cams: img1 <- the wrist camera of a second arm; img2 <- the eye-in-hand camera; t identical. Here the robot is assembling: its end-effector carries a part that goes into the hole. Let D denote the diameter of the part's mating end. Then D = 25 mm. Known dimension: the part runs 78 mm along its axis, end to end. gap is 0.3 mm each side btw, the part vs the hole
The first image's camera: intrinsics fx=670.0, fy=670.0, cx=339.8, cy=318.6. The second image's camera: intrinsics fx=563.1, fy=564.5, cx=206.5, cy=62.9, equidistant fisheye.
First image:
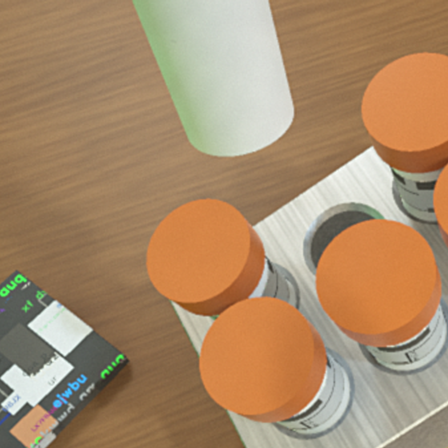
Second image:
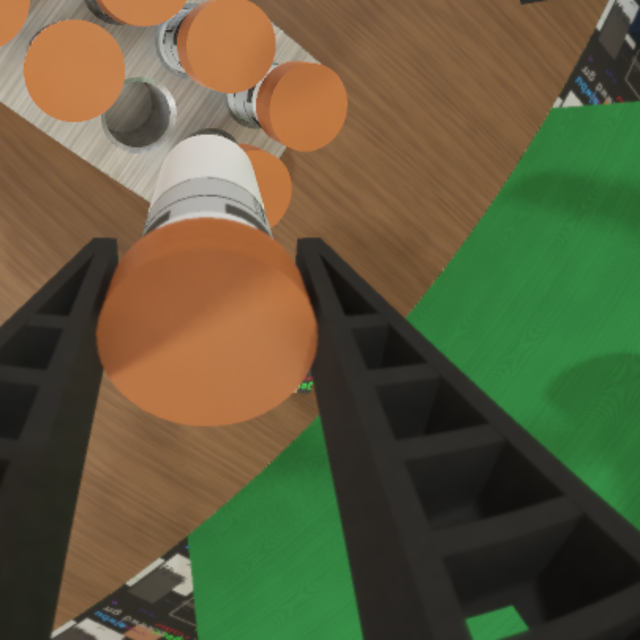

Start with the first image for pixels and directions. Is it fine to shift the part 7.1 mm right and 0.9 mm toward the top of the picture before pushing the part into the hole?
No. Tilt the part's tail end 6 degrees left and 18 degrees toward the bottom of the picture, pivoting on its tip. Then make that move, and guide it straight in.
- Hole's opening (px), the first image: [346, 243]
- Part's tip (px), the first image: [241, 123]
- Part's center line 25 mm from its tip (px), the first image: [208, 20]
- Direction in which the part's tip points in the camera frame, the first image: [0.14, 0.59, 0.80]
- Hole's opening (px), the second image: [139, 115]
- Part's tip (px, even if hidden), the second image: [207, 179]
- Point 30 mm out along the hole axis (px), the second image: [157, 129]
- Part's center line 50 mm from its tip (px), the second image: [207, 260]
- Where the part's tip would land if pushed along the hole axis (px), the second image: [148, 131]
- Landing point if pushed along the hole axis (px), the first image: [325, 248]
